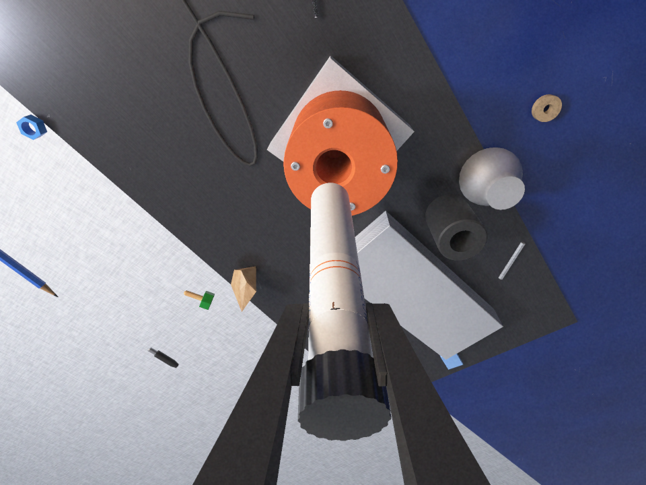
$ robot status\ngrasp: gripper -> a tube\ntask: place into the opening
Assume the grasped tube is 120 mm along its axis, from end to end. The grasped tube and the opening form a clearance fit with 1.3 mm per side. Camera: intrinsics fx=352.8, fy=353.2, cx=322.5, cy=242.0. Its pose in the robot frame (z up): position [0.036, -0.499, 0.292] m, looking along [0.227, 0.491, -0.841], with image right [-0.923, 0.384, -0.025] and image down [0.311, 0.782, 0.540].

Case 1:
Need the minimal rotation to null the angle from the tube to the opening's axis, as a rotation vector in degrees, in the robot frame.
[5, 1, 0]

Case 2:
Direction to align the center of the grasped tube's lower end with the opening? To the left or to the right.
right

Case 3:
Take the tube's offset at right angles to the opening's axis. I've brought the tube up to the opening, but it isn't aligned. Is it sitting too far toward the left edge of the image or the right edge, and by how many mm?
The left edge, 2.2 mm

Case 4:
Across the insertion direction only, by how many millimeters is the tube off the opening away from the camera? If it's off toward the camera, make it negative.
+1.7 mm

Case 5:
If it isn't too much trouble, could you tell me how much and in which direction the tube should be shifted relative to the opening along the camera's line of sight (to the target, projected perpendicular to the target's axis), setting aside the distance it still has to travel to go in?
1.7 mm toward the camera

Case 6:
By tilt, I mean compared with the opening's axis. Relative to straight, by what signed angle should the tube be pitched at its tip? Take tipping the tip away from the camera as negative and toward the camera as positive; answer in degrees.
-5°

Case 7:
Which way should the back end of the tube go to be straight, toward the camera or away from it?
Toward the camera, by 5°.

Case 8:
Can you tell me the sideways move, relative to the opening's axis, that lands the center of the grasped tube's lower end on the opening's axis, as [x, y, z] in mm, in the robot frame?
[-2.6, -0.8, 0.0]

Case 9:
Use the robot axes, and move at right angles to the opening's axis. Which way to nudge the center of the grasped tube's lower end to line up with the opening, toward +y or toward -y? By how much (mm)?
-y, 0.8 mm

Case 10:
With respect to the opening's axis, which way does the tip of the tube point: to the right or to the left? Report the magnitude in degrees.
left, 2°

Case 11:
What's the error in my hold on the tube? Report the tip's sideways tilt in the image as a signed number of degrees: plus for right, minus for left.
-2°
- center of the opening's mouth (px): (333, 168)
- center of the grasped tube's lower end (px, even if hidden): (330, 198)
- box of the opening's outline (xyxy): [315, 150, 352, 185]
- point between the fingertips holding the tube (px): (337, 307)
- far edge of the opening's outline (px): (333, 185)
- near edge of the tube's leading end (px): (330, 183)
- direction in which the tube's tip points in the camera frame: [-0.02, -0.60, 0.80]
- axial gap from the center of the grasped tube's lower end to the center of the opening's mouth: 40.8 mm
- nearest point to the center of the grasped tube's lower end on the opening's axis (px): (334, 196)
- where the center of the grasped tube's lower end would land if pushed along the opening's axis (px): (330, 171)
